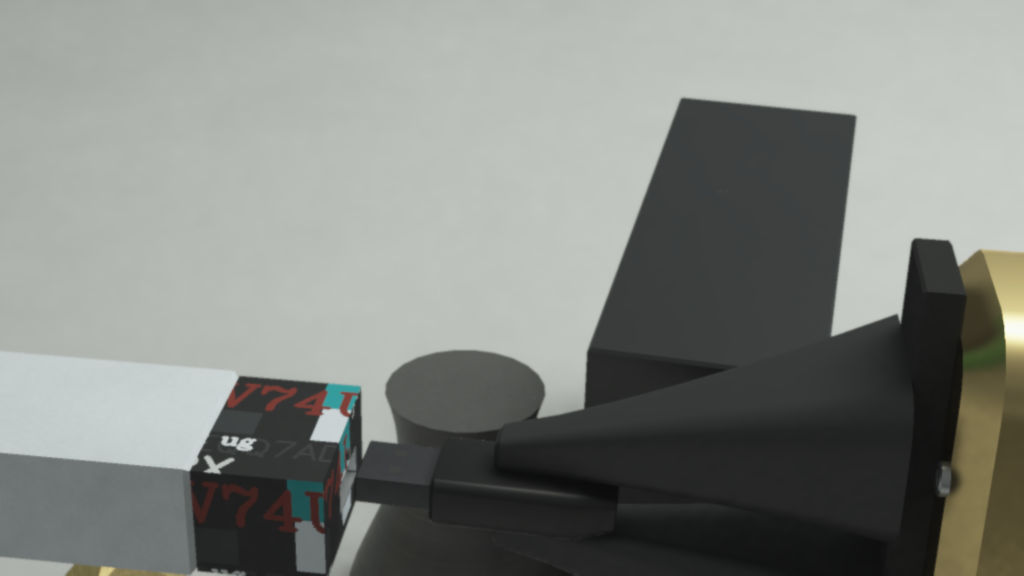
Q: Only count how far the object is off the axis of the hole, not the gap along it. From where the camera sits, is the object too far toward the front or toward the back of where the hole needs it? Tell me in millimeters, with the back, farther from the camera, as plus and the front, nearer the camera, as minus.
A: -11.1 mm
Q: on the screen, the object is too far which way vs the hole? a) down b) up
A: b
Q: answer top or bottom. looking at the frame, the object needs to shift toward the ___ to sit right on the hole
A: bottom
